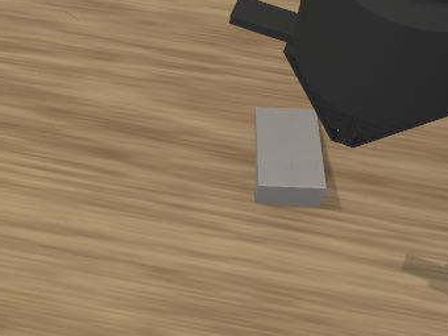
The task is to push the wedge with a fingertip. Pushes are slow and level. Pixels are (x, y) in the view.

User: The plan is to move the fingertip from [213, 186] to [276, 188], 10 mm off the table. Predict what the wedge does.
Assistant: It slides, and turns counterclockwise by about 30° (seen from above).
